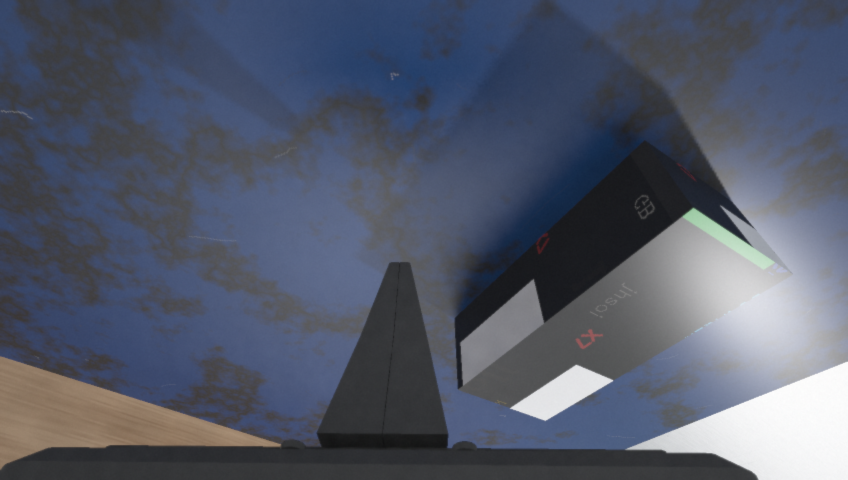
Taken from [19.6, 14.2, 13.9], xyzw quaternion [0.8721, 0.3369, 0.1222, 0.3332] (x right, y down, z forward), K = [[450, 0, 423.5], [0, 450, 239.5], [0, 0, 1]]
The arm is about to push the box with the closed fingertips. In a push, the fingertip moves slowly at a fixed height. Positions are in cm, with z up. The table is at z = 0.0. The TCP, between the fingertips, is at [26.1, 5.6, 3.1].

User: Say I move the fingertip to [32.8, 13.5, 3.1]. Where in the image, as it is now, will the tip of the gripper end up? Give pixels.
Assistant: [723, 236]

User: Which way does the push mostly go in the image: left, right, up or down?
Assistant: right

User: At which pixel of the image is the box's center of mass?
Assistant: [587, 301]

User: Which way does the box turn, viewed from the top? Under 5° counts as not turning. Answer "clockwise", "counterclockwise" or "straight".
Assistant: clockwise

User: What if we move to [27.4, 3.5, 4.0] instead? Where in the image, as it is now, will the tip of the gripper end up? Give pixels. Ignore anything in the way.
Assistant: [389, 330]

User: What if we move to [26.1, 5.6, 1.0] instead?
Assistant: [403, 226]

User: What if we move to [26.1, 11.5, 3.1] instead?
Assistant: [538, 153]
